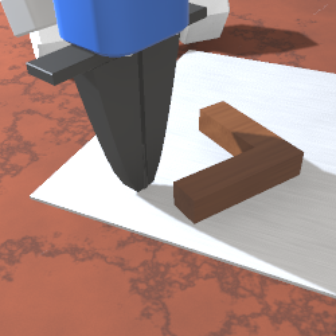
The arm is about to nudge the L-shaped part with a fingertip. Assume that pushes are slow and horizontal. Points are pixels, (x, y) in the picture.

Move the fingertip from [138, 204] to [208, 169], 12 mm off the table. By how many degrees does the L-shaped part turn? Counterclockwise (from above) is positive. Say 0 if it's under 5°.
0
